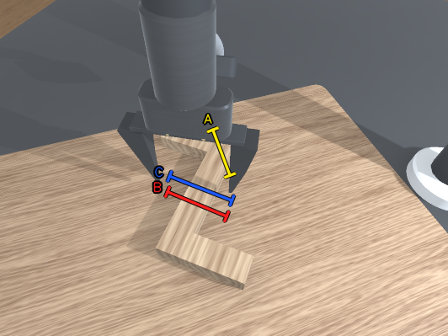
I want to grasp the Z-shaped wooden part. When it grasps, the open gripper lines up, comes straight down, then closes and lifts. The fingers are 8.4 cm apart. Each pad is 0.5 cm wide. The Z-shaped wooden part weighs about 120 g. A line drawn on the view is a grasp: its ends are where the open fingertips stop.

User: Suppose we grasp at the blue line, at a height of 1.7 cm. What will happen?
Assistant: It's held firmly, and lifts cleanly.
